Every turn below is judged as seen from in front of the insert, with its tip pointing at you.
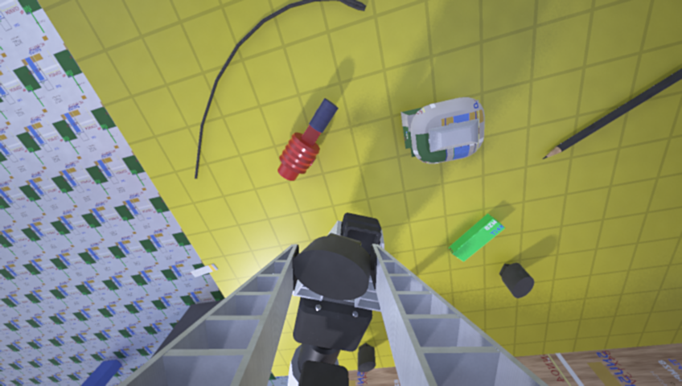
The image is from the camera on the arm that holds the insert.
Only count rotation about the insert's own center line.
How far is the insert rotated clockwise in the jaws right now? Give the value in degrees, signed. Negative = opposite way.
-13

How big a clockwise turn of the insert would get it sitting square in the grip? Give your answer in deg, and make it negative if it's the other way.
13
